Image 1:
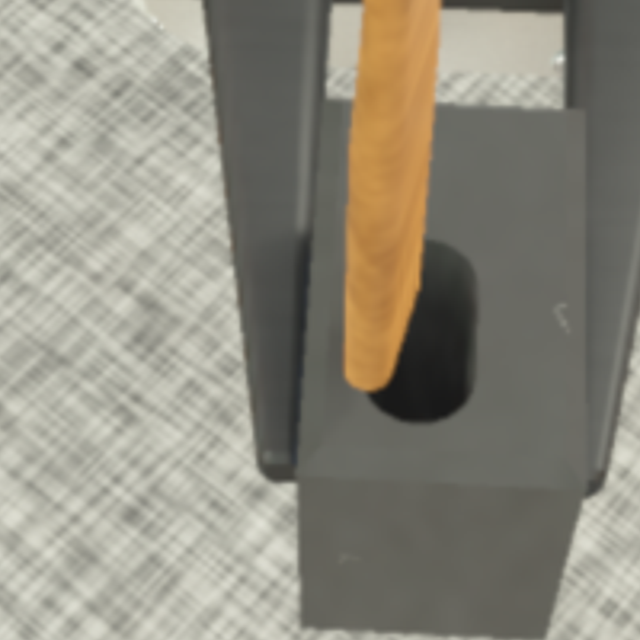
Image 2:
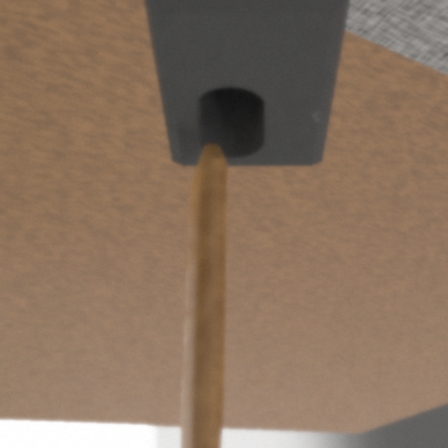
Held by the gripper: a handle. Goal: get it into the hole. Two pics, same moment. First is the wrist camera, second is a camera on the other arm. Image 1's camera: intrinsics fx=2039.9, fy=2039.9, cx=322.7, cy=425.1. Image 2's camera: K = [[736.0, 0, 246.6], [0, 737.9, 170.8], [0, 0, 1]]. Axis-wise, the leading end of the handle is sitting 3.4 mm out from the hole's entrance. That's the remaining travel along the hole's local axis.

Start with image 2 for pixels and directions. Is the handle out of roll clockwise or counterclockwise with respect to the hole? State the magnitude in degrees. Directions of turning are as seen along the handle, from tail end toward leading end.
Clockwise, 13°
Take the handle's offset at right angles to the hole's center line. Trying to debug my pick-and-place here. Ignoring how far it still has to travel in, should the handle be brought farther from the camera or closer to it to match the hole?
Closer
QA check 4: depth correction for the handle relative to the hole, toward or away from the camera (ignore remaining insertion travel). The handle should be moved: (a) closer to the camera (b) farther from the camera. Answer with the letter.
a
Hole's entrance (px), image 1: [420, 329]
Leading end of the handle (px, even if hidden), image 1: [380, 346]
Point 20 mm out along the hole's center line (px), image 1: [431, 209]
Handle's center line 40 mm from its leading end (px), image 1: [395, 82]
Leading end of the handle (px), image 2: [208, 156]
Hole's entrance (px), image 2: [231, 125]
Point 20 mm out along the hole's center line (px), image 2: [229, 243]
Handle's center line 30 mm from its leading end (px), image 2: [203, 345]
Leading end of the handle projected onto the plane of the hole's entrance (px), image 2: [209, 138]
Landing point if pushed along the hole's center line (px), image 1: [379, 364]
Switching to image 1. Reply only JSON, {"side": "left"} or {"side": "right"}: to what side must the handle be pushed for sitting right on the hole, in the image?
{"side": "right"}
